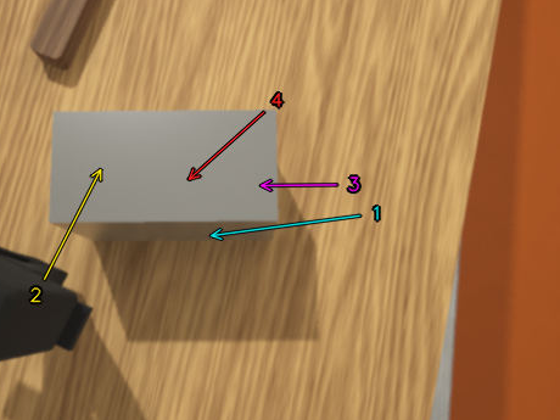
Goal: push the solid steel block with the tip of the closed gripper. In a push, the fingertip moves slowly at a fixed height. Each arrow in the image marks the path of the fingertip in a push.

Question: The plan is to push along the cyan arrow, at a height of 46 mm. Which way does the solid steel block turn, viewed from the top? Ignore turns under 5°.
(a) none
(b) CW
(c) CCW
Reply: b

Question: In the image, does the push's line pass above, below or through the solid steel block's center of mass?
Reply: Below it

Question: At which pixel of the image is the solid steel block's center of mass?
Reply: (175, 182)

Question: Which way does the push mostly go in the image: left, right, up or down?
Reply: left

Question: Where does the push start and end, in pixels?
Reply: From (360, 215) to (211, 235)
